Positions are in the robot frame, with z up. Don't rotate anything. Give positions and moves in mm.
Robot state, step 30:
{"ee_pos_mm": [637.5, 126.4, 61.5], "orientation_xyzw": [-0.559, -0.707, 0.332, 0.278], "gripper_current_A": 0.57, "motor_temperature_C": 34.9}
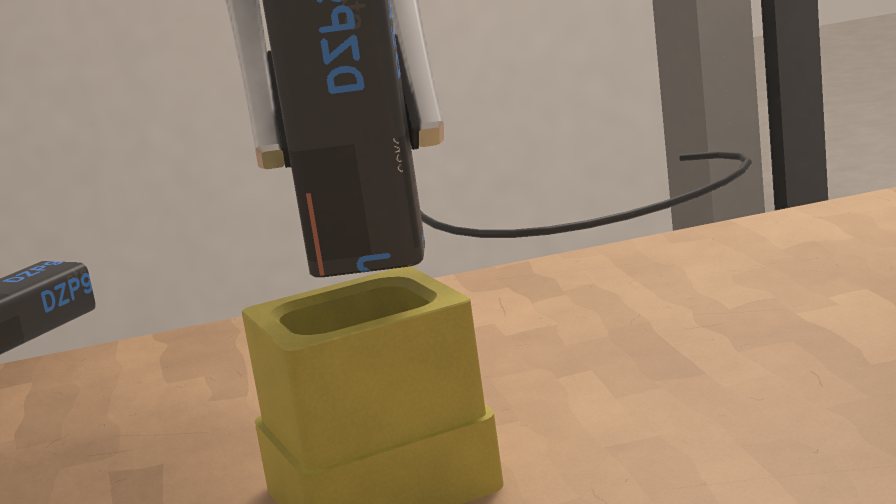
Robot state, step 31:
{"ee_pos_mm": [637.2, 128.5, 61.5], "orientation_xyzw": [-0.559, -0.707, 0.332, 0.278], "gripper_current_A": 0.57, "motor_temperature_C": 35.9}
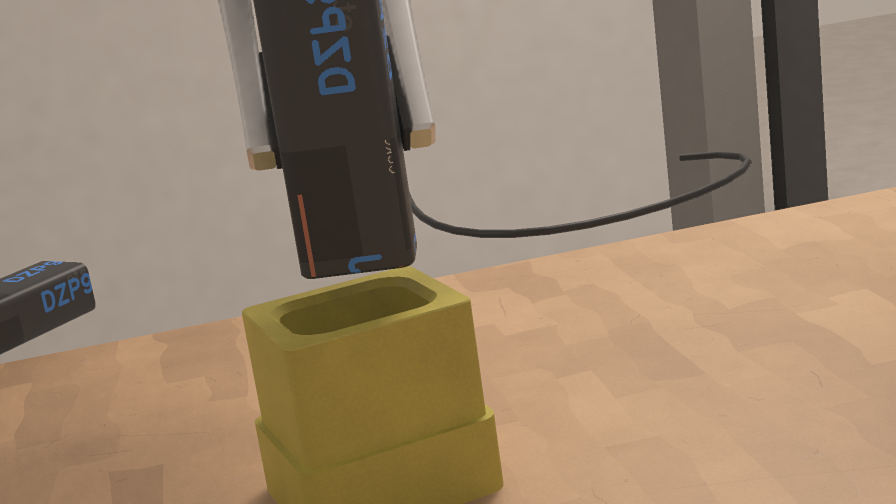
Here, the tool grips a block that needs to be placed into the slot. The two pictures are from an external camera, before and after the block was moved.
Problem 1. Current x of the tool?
637.2
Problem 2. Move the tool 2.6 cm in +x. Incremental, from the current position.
[26.0, 0.0, 0.0]
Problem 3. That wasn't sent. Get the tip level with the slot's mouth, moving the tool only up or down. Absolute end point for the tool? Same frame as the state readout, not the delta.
[637.2, 128.5, 52.5]
